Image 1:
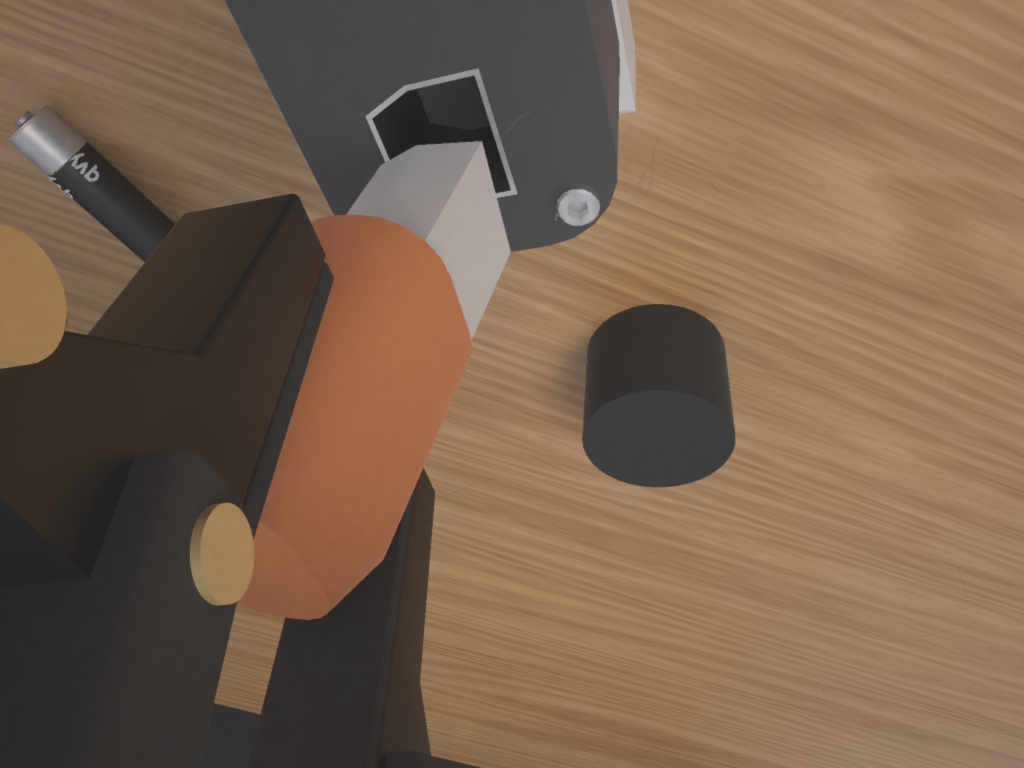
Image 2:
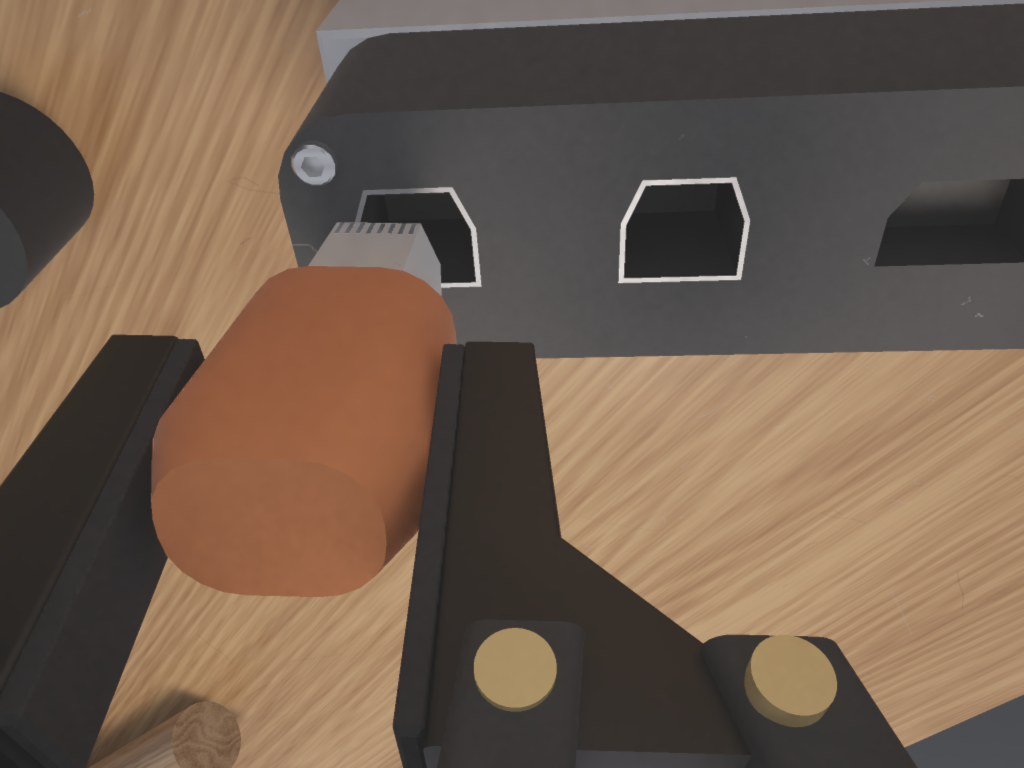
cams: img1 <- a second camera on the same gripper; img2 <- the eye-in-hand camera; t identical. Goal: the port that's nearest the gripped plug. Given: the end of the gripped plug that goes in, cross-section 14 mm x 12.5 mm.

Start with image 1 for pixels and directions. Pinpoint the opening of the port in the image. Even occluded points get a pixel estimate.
[440, 147]
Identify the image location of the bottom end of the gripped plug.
[445, 200]
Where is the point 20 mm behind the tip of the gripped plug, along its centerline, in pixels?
[377, 318]
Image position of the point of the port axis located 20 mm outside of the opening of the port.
[406, 252]
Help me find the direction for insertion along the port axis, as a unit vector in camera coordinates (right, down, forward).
[0.10, -0.72, 0.69]
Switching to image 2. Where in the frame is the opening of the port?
[415, 240]
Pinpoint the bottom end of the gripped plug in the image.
[383, 272]
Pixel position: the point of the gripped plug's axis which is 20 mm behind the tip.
[349, 349]
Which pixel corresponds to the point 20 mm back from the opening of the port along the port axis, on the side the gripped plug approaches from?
[390, 334]
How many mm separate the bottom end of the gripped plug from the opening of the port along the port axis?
6 mm
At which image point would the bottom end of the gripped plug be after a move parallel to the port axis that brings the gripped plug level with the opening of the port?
[391, 245]
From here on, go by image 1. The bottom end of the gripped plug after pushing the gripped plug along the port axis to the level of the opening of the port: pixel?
[454, 169]
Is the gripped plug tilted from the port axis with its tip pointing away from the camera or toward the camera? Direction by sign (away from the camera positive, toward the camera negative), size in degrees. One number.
-4
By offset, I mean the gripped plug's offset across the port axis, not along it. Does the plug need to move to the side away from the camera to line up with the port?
No
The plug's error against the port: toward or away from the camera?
Away
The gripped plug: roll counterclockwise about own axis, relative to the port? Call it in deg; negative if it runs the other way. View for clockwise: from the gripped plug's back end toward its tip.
-3
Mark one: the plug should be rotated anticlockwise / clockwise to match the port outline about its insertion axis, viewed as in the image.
anticlockwise
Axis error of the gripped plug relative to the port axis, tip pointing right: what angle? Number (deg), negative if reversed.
9
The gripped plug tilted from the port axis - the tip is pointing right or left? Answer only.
Right
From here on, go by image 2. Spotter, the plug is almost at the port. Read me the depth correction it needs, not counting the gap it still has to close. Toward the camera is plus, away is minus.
+2 mm
